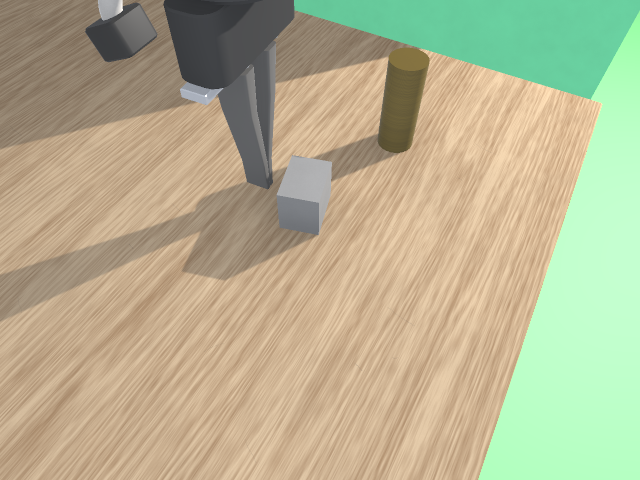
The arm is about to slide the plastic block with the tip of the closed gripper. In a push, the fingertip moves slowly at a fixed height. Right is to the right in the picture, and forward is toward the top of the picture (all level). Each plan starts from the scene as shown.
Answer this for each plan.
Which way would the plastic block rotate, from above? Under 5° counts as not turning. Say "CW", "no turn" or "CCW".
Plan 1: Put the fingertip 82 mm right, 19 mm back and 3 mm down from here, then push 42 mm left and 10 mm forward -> CCW
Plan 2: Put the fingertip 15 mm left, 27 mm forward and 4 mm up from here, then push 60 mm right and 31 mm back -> CW
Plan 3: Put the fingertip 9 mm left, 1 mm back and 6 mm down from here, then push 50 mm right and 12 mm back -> CW
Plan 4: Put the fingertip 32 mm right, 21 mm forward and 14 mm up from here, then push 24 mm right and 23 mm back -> CW
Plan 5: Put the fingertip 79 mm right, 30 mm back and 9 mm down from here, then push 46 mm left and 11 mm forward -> CW
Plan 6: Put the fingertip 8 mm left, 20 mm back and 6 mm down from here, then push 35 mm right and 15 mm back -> CCW
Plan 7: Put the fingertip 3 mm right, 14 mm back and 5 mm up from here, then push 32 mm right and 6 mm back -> CCW
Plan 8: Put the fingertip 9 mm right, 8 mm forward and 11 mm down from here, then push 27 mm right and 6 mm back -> CW
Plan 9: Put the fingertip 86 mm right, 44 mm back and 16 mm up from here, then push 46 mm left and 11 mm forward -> CW
